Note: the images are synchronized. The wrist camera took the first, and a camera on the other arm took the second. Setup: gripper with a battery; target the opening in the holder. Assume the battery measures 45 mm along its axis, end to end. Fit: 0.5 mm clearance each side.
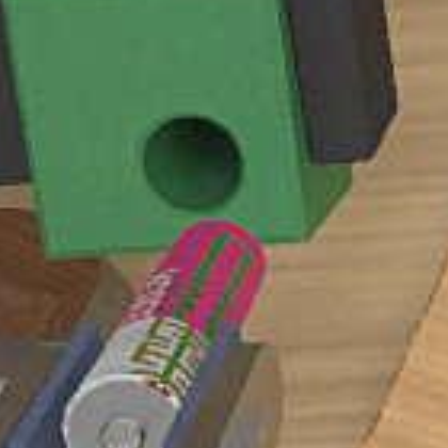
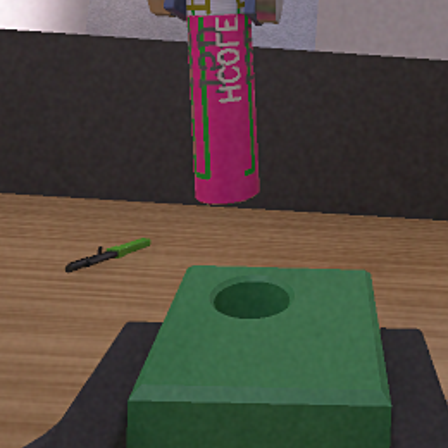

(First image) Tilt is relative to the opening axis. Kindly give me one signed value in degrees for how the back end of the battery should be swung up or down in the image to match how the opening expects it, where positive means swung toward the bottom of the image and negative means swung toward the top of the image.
-2.1°

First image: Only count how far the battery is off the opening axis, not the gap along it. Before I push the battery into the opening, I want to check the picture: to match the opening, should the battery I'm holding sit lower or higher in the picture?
higher

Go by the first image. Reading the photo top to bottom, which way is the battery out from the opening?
Toward the bottom

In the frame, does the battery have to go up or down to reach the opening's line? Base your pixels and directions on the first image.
It has to go up in the frame.

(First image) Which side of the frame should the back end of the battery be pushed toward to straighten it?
Left

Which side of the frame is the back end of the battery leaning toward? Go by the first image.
Right

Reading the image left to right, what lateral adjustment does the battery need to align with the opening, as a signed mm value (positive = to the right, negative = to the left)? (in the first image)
-6.0 mm
